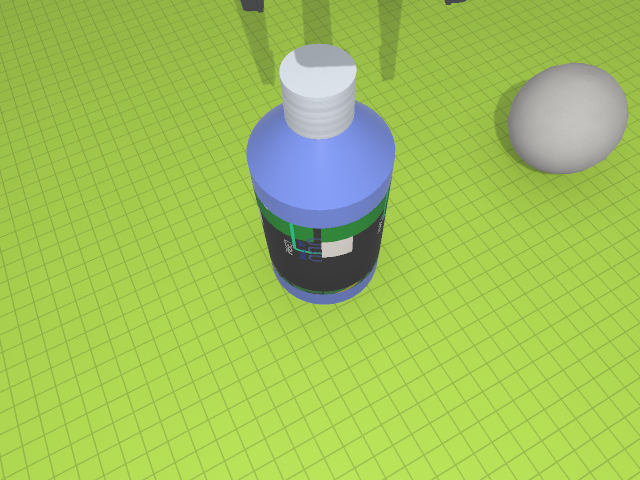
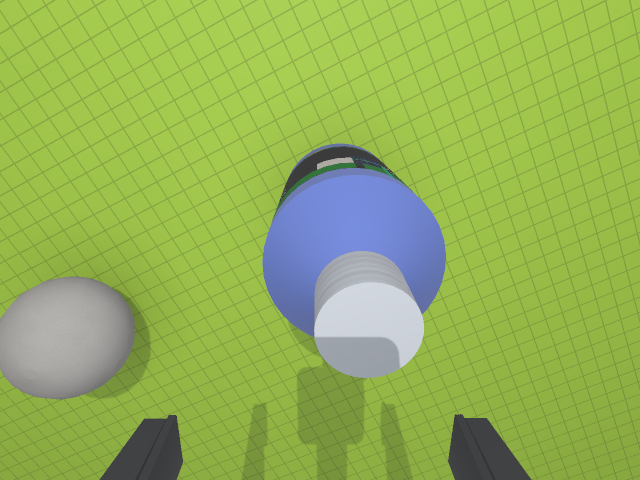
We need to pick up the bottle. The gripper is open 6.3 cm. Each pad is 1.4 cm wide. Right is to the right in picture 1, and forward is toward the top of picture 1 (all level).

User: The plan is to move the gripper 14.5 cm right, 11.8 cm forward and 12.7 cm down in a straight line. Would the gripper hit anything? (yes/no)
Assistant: no
